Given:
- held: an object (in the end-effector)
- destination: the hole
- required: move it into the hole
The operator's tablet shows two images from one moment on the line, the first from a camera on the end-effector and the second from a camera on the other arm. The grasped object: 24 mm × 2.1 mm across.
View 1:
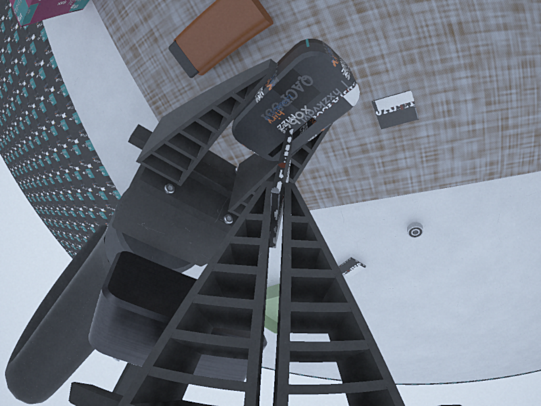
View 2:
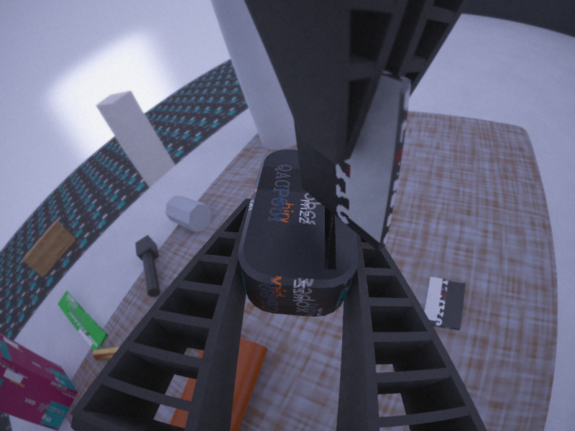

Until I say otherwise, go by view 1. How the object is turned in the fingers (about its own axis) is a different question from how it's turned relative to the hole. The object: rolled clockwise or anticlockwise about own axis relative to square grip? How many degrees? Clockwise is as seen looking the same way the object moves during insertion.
0 deg
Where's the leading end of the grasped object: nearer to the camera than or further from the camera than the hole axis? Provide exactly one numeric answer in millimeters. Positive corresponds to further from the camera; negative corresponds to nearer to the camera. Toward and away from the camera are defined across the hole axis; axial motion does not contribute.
3
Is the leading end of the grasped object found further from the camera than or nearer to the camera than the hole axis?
Further
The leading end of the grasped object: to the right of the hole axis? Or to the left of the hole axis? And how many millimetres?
Left, 1 mm
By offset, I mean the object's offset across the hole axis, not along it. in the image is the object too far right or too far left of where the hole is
too far left
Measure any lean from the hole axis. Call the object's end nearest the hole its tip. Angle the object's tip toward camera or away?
toward
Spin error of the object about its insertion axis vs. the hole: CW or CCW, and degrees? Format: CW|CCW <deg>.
CCW 40
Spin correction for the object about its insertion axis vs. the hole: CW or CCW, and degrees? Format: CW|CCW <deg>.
CW 40
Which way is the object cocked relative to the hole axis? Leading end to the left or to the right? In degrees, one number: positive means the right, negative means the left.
6
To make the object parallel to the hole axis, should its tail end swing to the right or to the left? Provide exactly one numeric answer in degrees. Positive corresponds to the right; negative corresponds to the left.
6
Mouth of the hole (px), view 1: (291, 138)
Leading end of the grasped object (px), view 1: (288, 156)
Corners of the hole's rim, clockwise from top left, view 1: (267, 154), (312, 117), (317, 121), (272, 157)
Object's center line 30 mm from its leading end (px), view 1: (274, 218)
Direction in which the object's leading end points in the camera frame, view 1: [0.16, -0.71, 0.68]
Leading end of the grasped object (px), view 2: (340, 214)
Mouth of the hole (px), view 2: (330, 225)
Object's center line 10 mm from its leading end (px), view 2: (340, 177)
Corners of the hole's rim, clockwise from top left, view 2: (324, 190), (333, 191), (336, 269), (324, 269)
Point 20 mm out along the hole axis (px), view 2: (342, 154)
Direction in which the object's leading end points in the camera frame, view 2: [0.12, 0.68, 0.72]
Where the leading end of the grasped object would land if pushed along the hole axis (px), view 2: (335, 235)
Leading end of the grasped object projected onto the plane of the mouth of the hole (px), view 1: (288, 144)
